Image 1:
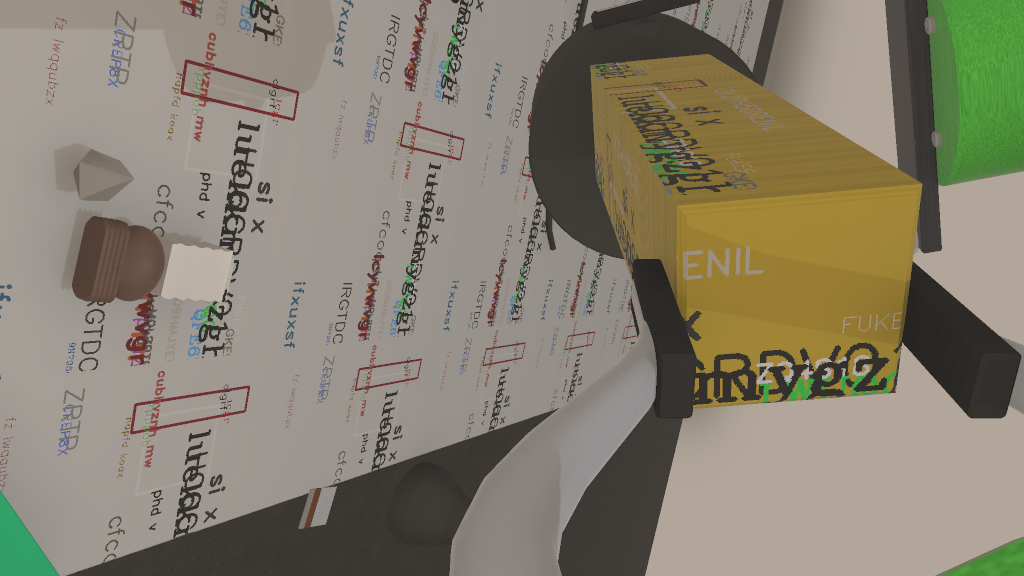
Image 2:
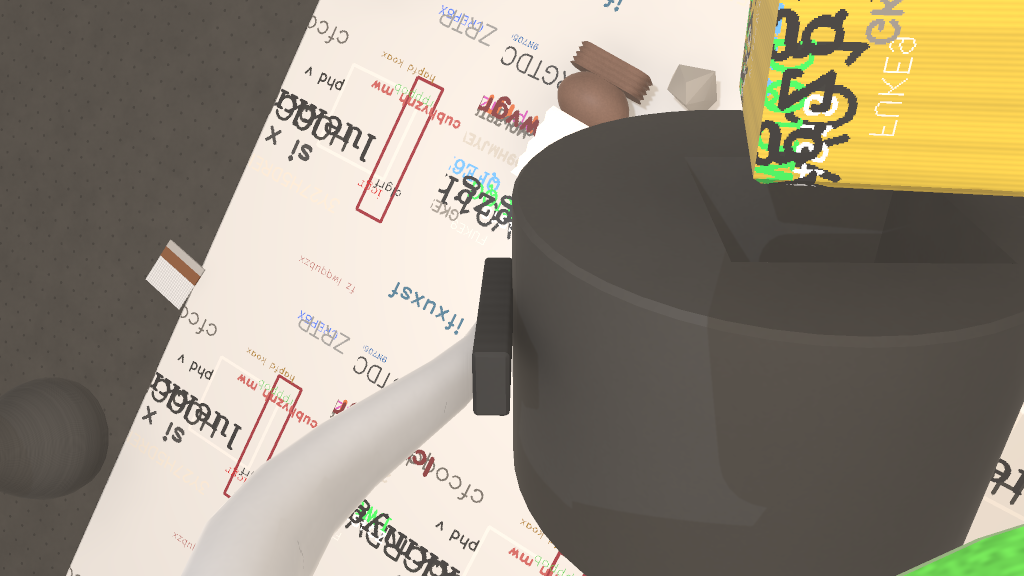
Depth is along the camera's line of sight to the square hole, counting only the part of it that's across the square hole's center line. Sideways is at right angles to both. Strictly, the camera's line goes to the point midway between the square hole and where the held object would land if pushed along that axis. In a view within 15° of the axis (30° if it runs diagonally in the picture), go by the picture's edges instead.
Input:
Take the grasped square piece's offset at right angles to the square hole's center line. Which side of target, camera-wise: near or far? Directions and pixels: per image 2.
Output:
Far.
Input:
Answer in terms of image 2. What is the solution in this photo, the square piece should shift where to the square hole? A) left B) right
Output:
A
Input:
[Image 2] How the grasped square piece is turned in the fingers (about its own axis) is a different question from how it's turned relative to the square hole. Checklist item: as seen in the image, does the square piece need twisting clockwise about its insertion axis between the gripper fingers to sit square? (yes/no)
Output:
Yes
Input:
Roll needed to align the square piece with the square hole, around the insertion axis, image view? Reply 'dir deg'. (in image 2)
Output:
ccw 10
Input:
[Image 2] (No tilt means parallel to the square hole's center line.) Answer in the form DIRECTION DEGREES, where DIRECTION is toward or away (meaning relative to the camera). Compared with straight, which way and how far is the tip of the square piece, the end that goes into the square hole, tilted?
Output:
away 3
